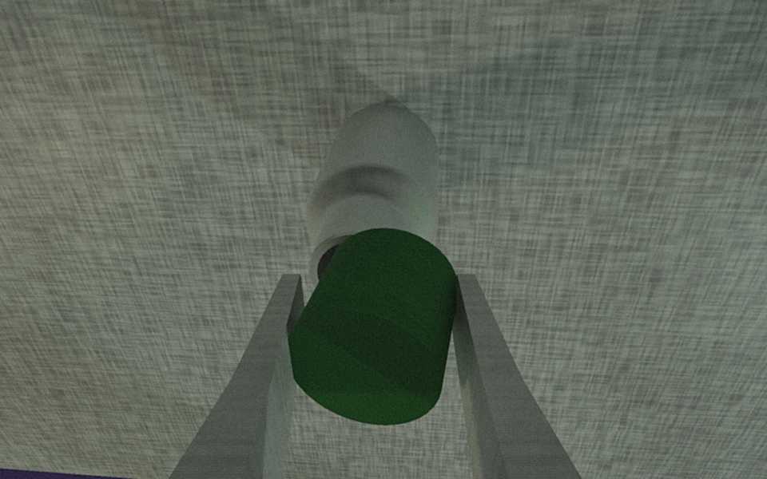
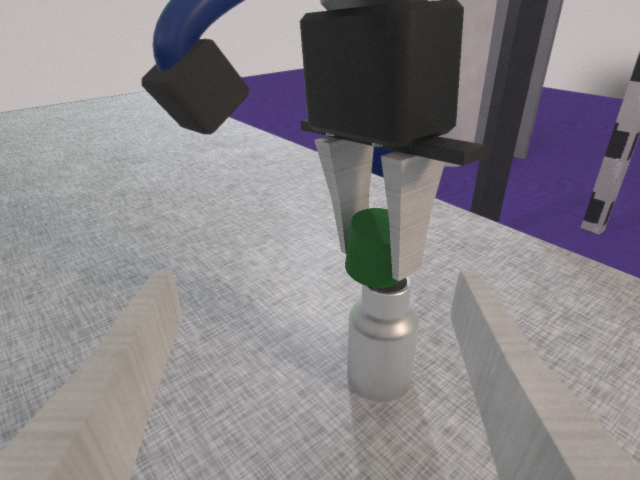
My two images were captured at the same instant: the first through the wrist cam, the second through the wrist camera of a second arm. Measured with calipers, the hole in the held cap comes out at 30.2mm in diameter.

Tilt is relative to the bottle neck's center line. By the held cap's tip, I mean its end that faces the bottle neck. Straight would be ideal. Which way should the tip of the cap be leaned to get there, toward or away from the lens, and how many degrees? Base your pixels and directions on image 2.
Toward the lens, 5°
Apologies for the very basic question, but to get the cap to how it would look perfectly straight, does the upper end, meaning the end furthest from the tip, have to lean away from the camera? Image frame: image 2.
Yes
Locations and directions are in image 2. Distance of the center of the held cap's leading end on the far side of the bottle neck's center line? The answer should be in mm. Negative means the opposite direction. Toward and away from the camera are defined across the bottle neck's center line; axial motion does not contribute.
5
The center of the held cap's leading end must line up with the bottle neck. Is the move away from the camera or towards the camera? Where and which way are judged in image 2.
towards
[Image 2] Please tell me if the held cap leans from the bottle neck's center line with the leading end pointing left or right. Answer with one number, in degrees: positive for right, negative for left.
-6
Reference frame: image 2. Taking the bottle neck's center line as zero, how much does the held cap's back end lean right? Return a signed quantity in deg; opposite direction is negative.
6
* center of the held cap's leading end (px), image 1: (392, 282)
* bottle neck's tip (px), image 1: (359, 276)
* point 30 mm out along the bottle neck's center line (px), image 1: (340, 359)
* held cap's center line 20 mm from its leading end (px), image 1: (374, 336)
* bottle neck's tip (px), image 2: (386, 280)
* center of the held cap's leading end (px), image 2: (373, 268)
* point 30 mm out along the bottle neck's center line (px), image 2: (390, 235)
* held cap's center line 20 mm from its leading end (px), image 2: (379, 241)
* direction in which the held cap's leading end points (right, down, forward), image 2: [-0.08, 0.80, 0.59]
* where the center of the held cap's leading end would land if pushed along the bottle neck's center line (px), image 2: (373, 273)
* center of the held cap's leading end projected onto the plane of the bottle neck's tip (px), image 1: (394, 273)
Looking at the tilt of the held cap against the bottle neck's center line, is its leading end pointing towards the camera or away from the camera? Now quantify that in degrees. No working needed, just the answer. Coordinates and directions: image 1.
1° towards
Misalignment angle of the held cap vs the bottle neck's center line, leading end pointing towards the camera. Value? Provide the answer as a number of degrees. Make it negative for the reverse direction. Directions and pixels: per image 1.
1
